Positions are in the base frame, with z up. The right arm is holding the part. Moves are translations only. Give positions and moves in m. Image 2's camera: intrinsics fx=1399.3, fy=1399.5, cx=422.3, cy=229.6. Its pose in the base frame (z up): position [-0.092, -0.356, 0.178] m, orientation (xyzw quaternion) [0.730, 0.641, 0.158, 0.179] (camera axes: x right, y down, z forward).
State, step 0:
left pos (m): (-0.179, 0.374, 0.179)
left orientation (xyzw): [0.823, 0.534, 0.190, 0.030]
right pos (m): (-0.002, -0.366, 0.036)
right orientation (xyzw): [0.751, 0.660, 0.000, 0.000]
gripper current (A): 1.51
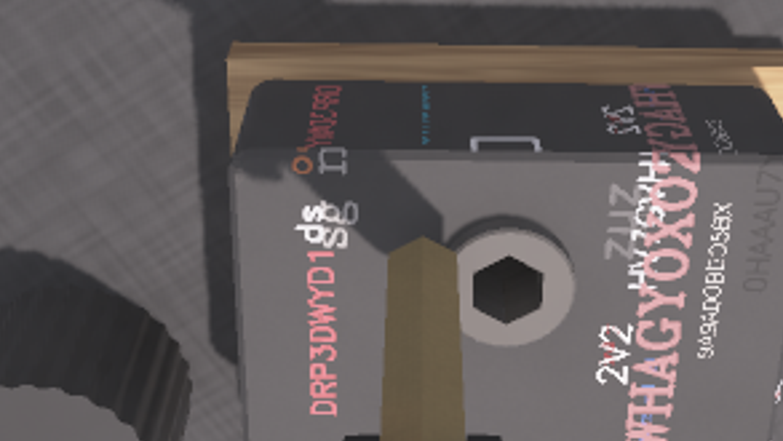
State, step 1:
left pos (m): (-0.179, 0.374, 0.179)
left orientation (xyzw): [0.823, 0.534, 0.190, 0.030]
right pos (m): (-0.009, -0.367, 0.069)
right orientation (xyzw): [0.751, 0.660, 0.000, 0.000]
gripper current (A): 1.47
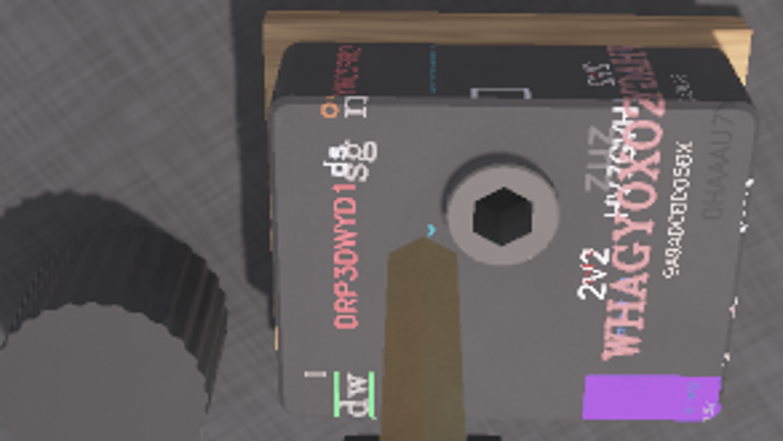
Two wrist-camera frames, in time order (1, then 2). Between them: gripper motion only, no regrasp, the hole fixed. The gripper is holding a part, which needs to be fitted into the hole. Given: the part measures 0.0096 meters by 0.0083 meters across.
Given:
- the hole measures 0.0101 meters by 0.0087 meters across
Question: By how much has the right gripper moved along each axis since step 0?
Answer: (-0.007, -0.001, 0.033)
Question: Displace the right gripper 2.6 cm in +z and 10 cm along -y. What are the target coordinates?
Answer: (-0.009, -0.467, 0.095)
